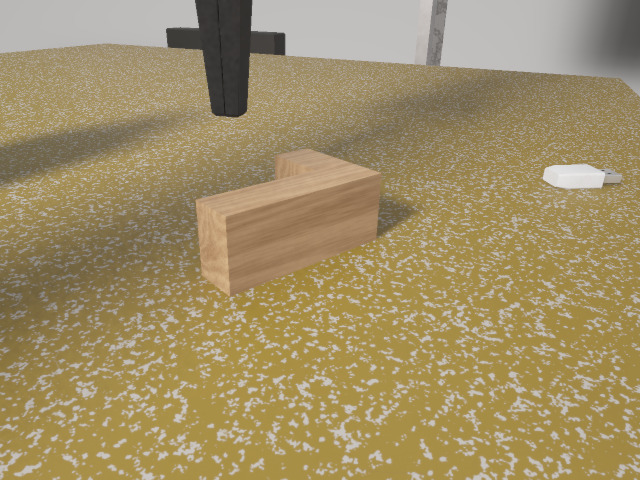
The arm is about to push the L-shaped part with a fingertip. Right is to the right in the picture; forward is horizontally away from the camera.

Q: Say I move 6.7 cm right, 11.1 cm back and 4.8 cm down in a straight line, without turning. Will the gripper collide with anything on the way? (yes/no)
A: yes
